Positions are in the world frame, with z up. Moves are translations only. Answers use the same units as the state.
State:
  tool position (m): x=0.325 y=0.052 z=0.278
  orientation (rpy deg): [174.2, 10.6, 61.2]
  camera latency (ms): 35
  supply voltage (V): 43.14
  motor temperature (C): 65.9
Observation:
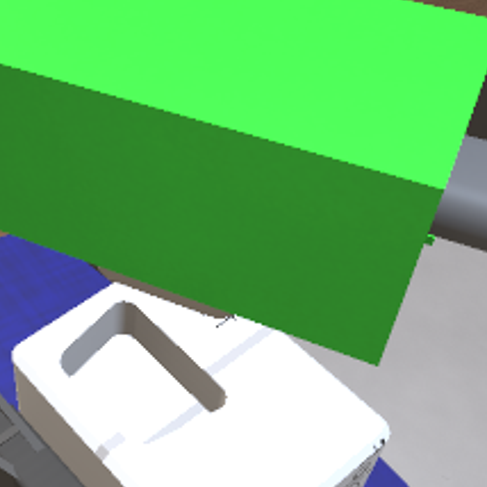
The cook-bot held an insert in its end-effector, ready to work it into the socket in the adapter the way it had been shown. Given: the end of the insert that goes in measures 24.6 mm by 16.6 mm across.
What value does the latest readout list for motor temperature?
65.9 C
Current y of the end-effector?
0.052
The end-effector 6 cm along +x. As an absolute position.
x=0.385 y=0.052 z=0.278
